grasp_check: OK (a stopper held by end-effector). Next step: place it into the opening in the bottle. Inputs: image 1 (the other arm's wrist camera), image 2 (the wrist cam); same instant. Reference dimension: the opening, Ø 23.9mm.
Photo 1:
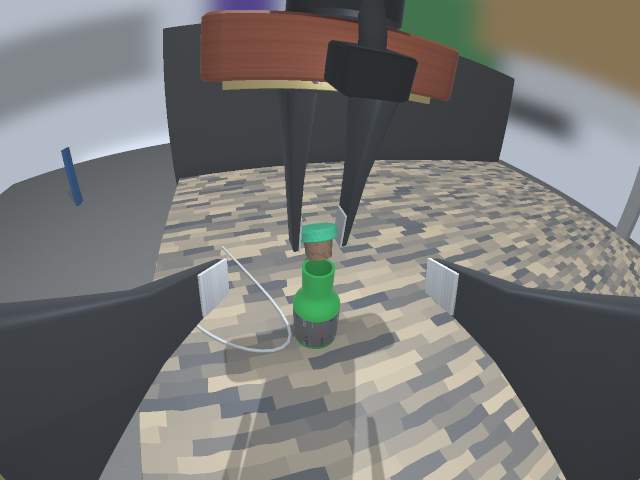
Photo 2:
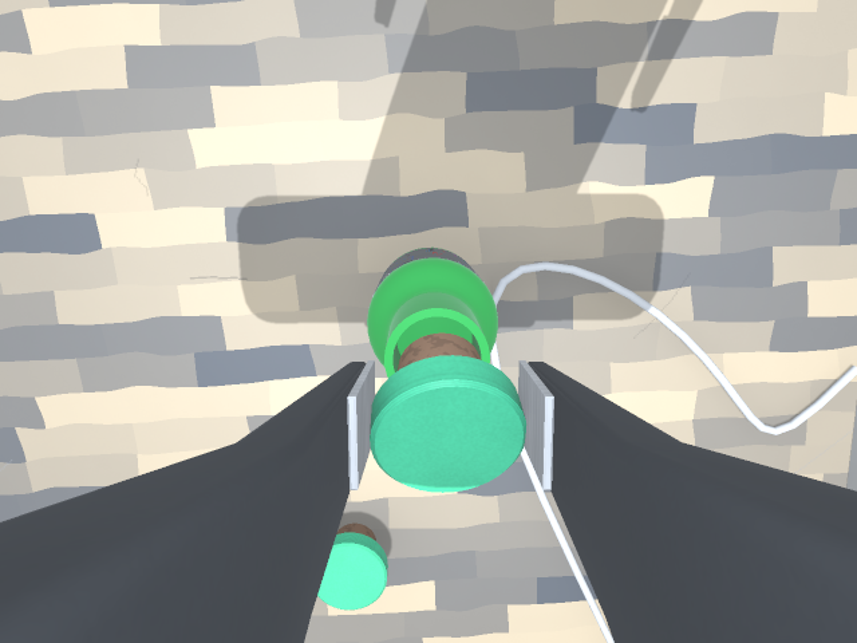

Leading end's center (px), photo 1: [319, 256]
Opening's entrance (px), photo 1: [318, 267]
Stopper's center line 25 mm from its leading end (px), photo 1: [316, 227]
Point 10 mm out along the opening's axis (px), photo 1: [319, 257]
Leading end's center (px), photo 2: [439, 366]
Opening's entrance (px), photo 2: [437, 360]
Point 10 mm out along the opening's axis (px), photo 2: [438, 371]
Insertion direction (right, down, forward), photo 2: [-0.02, -0.21, 0.98]
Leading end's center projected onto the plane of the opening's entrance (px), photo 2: [437, 352]
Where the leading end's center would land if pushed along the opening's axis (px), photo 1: [319, 268]
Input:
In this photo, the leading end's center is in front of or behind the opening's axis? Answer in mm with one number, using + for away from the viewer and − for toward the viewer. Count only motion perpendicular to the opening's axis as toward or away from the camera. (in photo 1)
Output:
-1.9
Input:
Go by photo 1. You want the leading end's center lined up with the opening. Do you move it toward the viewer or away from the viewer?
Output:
Away
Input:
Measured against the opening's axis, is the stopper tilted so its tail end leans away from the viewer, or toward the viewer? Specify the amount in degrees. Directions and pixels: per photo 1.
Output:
Away, 20°
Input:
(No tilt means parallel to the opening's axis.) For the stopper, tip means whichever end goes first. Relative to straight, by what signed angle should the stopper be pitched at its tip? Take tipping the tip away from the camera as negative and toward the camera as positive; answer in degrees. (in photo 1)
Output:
-20°
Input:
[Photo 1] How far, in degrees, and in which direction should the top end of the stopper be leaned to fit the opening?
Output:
9° to the right
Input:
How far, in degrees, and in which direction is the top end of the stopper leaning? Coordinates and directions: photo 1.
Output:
9° to the left
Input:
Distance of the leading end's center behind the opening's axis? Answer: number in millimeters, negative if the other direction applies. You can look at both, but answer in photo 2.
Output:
-2.0
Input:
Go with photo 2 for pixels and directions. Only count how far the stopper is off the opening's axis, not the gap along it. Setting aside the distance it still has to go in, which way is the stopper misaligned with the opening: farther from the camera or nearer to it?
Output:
Nearer
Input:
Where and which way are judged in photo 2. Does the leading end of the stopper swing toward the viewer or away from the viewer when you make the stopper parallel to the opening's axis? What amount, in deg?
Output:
Away, 22°
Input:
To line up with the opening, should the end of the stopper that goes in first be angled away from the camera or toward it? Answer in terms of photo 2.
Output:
away
